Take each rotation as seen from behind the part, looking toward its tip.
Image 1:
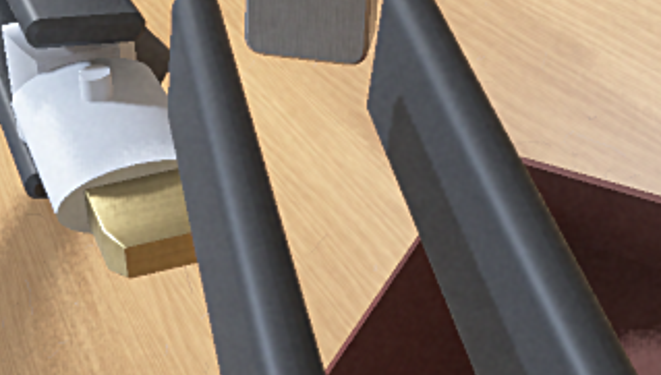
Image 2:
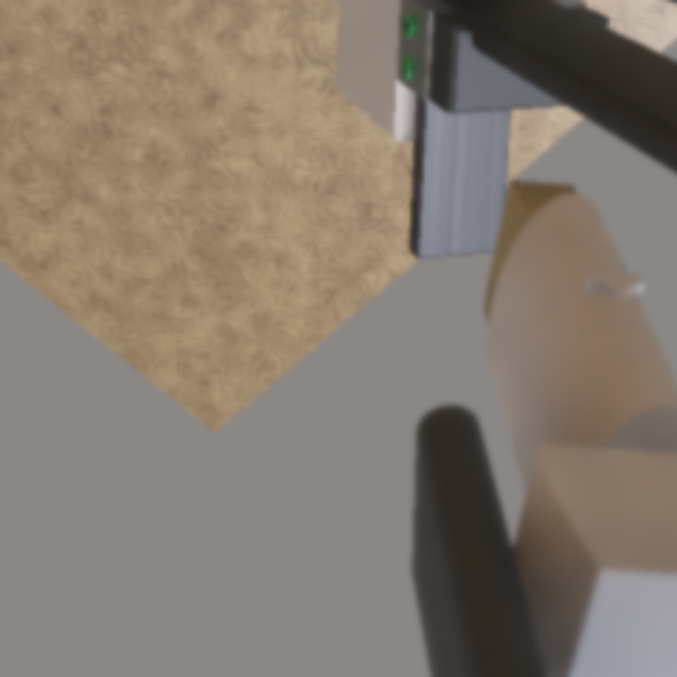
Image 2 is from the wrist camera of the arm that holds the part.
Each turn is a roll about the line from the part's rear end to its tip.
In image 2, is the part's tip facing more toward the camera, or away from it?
away
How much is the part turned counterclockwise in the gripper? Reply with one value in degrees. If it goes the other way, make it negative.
-8
